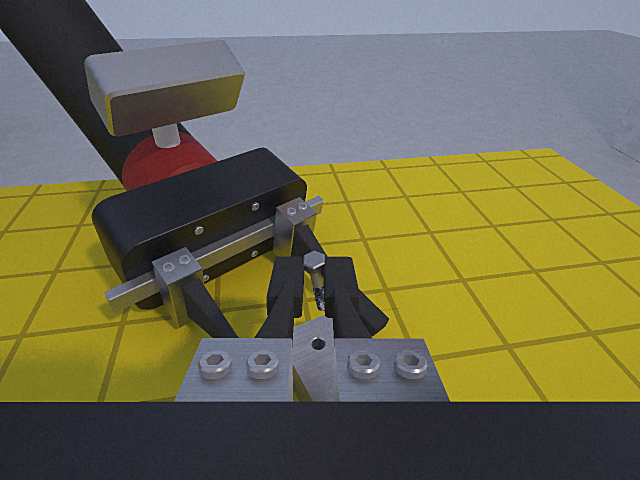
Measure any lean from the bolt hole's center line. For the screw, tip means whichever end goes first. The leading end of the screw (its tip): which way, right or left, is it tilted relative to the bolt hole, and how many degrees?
Right, 7.1°
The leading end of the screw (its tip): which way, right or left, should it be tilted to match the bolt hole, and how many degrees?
Left, 7.1°
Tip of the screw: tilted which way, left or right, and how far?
7.1° to the right
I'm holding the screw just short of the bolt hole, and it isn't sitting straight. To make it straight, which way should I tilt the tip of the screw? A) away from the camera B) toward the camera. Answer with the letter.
B
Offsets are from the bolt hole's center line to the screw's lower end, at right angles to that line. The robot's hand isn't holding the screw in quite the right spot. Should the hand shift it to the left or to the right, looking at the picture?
It should shift it to the left.
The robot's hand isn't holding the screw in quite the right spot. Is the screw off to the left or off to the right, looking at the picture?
It's off to the right.
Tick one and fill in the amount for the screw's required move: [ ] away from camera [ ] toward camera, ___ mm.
Toward camera, 1.7 mm
